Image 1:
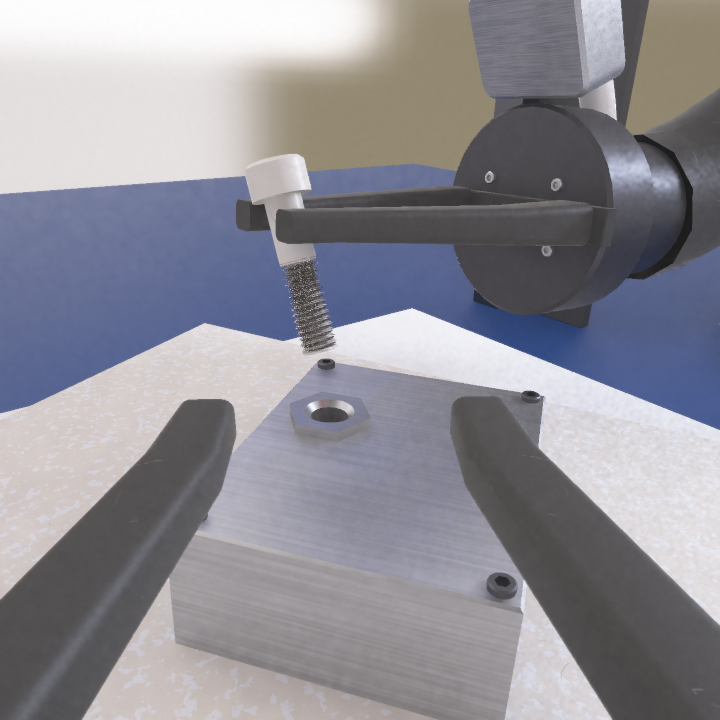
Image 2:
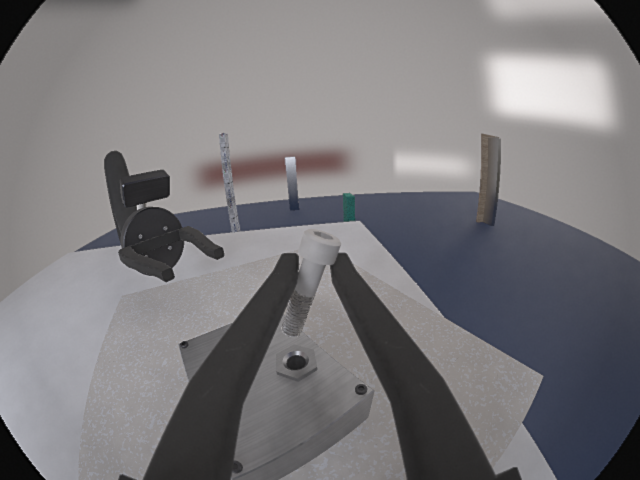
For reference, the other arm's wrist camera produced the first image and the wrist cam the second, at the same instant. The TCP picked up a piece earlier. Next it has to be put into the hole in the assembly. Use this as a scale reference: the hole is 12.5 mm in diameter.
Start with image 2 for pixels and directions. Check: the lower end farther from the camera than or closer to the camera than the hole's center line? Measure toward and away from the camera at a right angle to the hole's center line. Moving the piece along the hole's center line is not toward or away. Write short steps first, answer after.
Image 2: lower end at [291, 330], hole at [295, 360]
Image 1: lower end at [320, 350], hole at [329, 410]
Let g be the gap along the axis, d the offset away from image 2's camera, and s the offset to the right in image 2
s ≈ 0.8 mm
In image 2 it looks 17.5 mm out along the axis: 0.64 g + 0.77 d = 17.5
In image 1 it looks 18.8 mm out along the axis: 0.88 g - 0.34 d + 0.33 s = 18.8
Solving: g = 22.6 mm, d = 4.0 mm
Answer: farther
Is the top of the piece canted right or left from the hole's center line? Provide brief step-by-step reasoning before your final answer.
Lower end at [291, 330]
50 mm back along its center line: [317, 253]
If it were straight, that would be at [277, 252]
The difference has a component of 39.0 px right
At about 2.1 px/mm, that's 39.0 / 2.1 = 18.6 mm
Its top leans asin(18.6 / 50) = 22° that way, so its lower end points left
Answer: right
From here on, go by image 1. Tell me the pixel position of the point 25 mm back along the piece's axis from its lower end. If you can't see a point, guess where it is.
[301, 273]
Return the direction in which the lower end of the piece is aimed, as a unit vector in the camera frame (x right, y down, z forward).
[0.23, 0.96, 0.14]
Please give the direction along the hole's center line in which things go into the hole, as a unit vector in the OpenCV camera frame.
[-0.04, 0.92, 0.40]
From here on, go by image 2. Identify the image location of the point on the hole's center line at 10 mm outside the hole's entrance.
[293, 350]
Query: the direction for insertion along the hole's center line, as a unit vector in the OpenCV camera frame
[0.06, 0.93, 0.36]
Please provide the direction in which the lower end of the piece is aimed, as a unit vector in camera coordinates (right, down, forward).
[-0.31, 0.91, 0.27]
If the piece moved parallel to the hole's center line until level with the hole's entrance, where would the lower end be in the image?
[295, 355]
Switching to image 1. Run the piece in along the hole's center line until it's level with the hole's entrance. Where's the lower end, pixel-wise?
[319, 413]
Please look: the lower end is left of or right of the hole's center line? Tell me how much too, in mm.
3.4 mm left
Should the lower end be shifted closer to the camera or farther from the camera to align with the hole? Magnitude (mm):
2.3 mm farther
